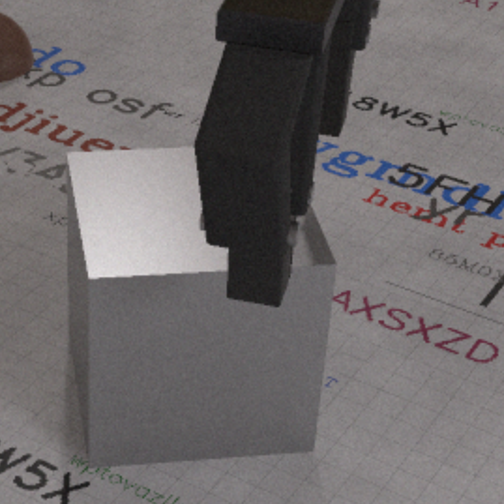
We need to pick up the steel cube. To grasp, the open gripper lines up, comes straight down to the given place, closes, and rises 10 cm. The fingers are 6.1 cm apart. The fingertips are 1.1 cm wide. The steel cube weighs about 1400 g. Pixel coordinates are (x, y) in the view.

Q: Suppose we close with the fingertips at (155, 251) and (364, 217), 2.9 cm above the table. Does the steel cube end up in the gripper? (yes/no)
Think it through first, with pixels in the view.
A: Way in: a finger hits the steel cube at (146, 153).
Answer: no
